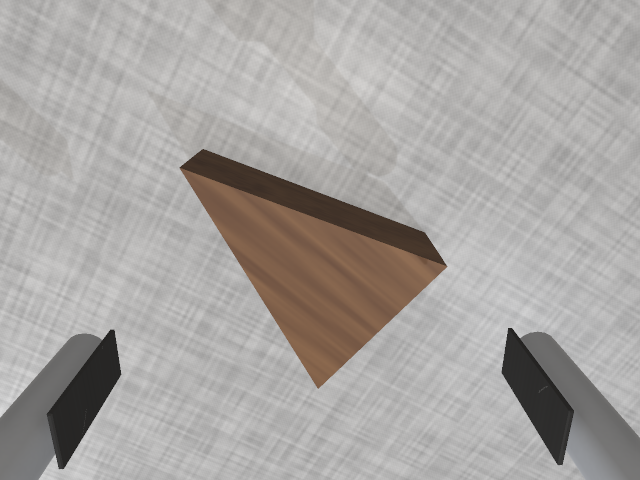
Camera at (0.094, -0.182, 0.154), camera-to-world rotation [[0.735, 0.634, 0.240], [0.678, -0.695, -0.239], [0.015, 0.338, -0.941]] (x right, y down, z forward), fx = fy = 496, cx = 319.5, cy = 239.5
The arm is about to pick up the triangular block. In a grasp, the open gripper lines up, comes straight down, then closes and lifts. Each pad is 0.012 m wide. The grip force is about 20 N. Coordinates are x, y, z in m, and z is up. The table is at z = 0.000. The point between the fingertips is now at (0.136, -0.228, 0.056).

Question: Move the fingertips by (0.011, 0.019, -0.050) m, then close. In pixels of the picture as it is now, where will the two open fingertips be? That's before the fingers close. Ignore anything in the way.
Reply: (239, 247) and (513, 247)

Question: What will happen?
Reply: It's held firmly, and lifts cleanly.

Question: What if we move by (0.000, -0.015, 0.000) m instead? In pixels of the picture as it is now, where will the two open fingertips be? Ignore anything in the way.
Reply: (80, 393) and (455, 391)

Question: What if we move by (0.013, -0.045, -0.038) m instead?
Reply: (115, 398) and (384, 396)
